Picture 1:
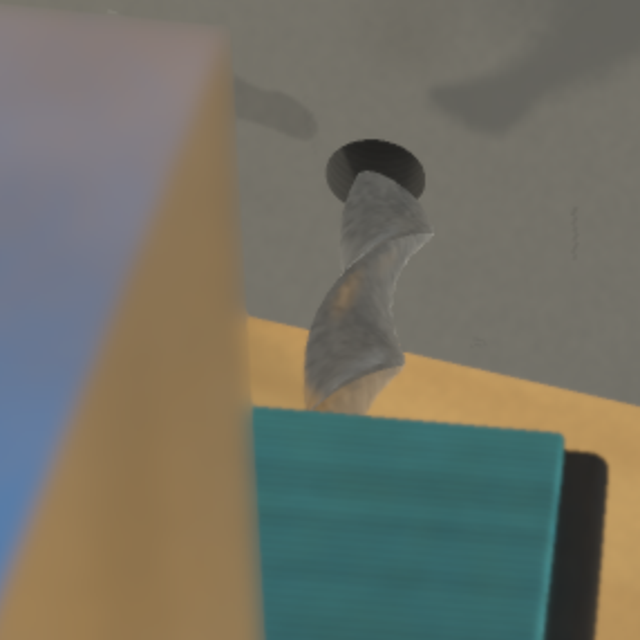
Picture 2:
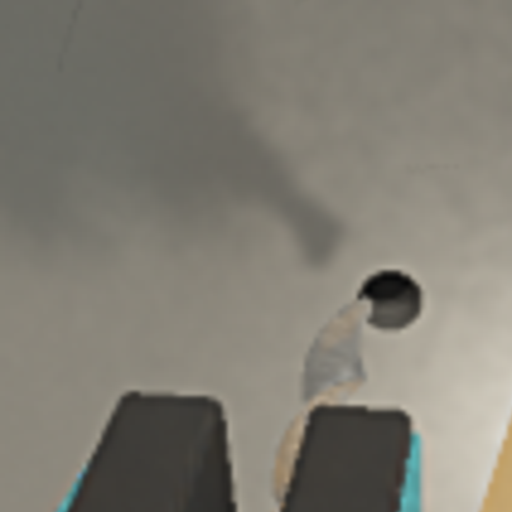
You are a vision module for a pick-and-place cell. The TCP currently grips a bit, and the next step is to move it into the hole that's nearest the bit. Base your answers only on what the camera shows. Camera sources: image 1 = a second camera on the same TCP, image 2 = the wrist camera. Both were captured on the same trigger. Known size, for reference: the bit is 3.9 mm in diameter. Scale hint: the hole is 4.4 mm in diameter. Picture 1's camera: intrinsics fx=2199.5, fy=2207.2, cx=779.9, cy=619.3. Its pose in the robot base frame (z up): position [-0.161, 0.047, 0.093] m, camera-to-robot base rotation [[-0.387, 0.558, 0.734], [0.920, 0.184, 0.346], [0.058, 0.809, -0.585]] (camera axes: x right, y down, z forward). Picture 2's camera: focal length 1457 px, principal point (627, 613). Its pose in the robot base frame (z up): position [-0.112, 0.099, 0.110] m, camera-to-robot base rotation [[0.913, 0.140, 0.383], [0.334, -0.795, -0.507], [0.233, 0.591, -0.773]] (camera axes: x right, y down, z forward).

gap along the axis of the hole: 4.7 mm
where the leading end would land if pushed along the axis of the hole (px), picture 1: (398, 127)

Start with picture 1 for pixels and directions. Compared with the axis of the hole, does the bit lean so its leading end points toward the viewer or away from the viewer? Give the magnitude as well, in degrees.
away, 12°

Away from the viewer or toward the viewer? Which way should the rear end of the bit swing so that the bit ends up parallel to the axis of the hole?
away
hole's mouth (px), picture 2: (390, 301)
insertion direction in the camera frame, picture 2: [-0.23, -0.59, 0.77]
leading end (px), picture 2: (350, 318)
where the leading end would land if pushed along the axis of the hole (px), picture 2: (344, 287)

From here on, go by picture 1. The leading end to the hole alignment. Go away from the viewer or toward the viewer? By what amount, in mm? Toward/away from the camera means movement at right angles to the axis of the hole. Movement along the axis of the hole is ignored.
away, 3.1 mm

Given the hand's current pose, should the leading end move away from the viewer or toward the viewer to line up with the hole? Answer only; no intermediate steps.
away
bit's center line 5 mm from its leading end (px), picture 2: (339, 359)

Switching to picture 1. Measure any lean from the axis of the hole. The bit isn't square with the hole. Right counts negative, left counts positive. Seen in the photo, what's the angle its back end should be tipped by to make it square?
-5°

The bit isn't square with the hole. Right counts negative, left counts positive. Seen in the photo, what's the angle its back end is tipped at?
5°
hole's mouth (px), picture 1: (375, 177)
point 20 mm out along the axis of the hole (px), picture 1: (350, 527)
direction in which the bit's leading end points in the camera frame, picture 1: [-0.01, -0.65, 0.76]
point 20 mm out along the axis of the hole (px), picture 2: (428, 451)

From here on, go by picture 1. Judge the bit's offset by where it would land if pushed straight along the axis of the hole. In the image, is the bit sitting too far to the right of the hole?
Yes
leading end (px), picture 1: (393, 202)
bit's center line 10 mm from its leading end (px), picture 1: (361, 333)
